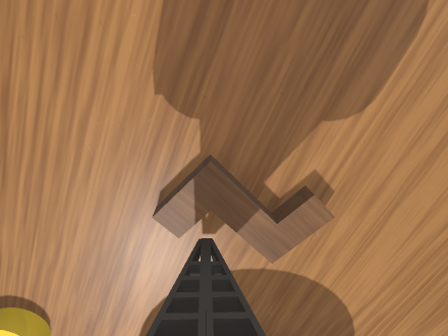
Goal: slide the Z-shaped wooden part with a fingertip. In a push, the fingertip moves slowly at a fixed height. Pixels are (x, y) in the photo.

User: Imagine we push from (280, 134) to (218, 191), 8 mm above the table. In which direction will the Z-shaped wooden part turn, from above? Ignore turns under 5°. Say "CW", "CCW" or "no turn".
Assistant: CCW
